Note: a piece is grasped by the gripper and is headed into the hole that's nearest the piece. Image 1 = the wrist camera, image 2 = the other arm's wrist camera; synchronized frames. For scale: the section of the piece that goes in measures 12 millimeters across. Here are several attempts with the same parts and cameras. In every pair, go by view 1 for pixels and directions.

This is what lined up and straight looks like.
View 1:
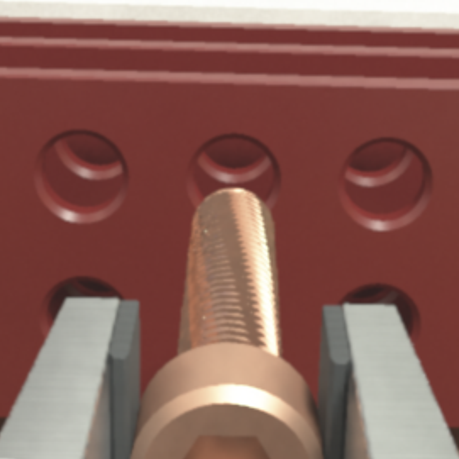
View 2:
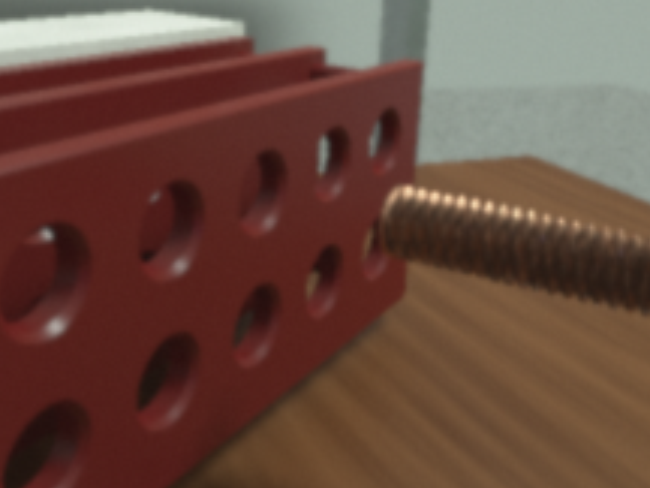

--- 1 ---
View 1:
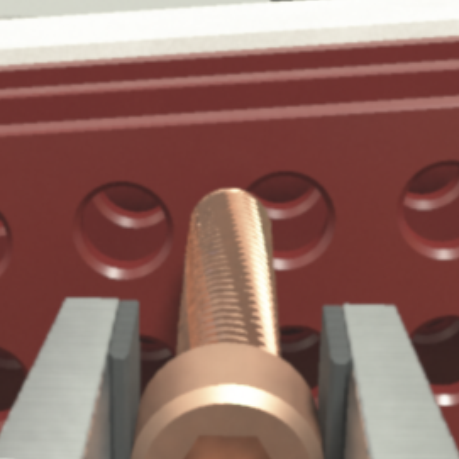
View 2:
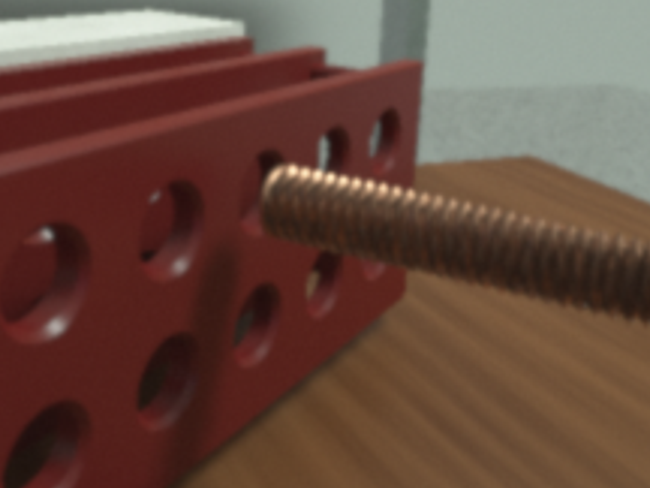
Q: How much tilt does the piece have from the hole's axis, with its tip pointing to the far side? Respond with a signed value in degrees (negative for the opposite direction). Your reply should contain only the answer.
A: 0.0

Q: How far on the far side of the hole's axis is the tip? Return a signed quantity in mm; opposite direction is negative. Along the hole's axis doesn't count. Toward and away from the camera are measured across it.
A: -1.8

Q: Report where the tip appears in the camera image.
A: x=229, y=226

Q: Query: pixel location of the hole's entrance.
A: x=285, y=220
